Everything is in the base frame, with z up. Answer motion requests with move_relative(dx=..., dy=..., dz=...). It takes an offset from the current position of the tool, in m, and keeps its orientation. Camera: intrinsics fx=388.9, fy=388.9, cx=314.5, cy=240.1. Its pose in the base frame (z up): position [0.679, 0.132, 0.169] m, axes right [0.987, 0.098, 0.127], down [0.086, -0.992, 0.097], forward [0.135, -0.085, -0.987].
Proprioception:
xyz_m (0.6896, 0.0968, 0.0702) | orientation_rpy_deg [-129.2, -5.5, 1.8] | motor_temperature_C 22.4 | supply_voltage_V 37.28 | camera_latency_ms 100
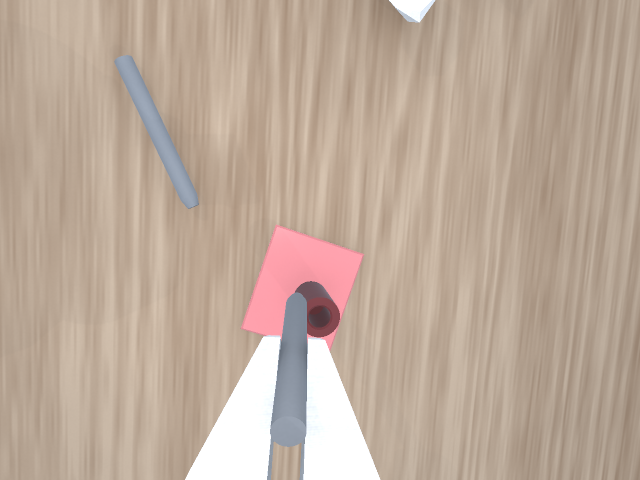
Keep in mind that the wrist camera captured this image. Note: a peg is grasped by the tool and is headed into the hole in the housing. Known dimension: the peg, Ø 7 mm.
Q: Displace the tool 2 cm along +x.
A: move_relative(dx=0.0200, dy=0.0000, dz=0.0000)
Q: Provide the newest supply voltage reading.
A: 37.28 V
